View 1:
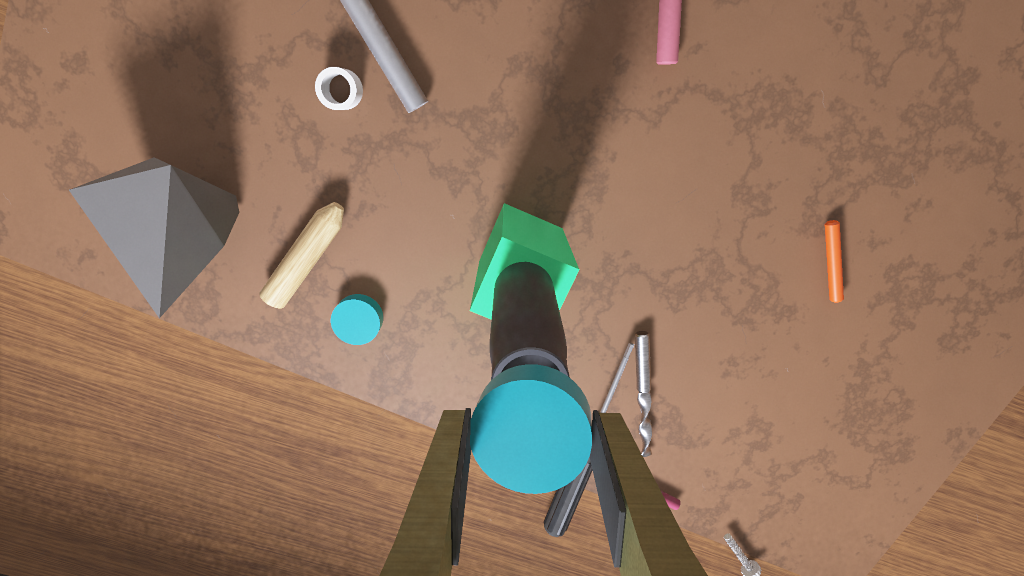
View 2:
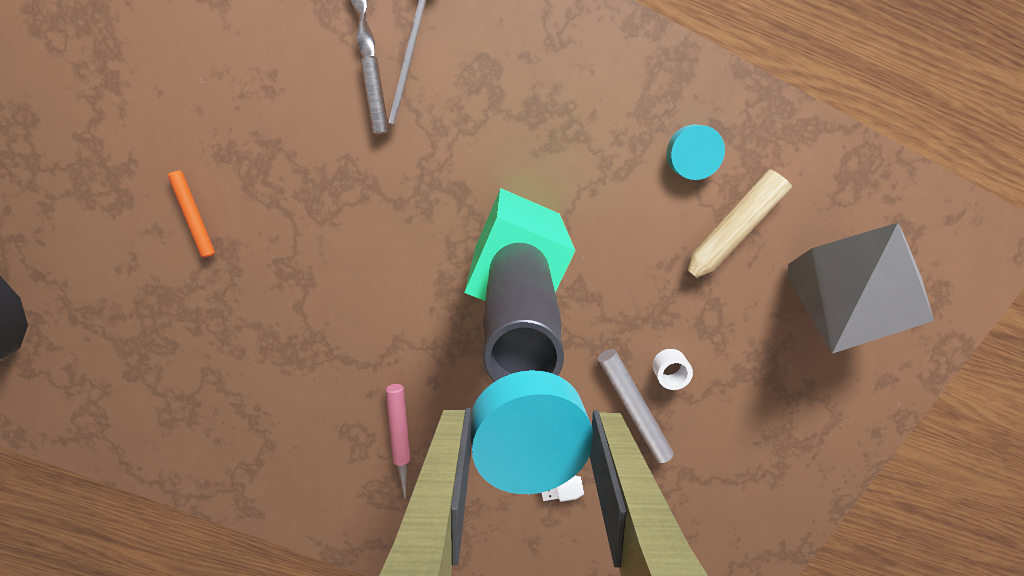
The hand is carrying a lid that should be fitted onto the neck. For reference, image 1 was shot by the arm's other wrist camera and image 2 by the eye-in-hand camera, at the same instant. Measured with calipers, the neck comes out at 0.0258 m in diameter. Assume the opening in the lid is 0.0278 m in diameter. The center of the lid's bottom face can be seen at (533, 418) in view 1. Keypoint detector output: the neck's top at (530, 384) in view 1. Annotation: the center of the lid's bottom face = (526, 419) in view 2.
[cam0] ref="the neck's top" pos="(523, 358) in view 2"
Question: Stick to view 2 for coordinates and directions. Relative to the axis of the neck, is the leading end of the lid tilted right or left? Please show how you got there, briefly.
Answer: Leading end at (526, 419)
10 mm back along its center line: (533, 443)
If it were straight, that would be at (527, 440)
The difference has a component of 4.9 px right
At about 3.89 px/mm, that's 4.9 / 3.89 = 1.3 mm
Its back end leans asin(1.3 / 10) = 7° that way, so its leading end points left
So: Left

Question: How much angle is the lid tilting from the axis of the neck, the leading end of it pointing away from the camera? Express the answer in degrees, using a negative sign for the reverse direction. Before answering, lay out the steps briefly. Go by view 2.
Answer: Leading end at (526, 419)
10 mm back along its center line: (533, 443)
If it were straight, that would be at (527, 440)
The difference has a component of 3.4 px away from the camera
At about 3.37 px/mm, that's 3.4 / 3.37 = 1.0 mm
Its back end leans asin(1.0 / 10) = 6° that way, so its leading end points toward the camera
So: -6

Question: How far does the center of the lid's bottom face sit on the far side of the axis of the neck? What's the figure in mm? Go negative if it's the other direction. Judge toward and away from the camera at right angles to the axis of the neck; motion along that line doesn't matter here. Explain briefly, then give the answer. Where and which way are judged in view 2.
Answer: View 2: leading end at (526, 419), neck at (523, 358)
View 1: leading end at (533, 418), neck at (530, 384)
Let g be the gap along the axis, d the offset away from view 2's camera, and s the offset to the right in view 2
s ≈ 0.0 mm
In view 2 it looks 16.7 mm out along the axis: 0.43 g + 0.9 d = 16.7
In view 1 it looks 9.2 mm out along the axis: 0.47 g - 0.88 d - 0.02 s = 9.2
Solving: g = 28.7 mm, d = 4.9 mm
So: +4.9

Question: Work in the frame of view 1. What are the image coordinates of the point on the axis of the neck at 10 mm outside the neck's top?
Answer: (531, 400)

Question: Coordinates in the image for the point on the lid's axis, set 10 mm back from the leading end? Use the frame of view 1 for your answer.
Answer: (530, 435)

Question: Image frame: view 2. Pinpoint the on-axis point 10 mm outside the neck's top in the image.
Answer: (524, 372)

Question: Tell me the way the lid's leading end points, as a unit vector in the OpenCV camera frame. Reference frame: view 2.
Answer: [-0.14, -0.39, 0.91]

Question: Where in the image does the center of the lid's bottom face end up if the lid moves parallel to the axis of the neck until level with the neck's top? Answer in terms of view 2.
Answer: (524, 371)

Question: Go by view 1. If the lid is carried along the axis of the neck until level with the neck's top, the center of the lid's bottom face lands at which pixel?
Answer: (530, 371)

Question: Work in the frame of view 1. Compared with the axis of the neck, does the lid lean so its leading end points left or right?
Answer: Right
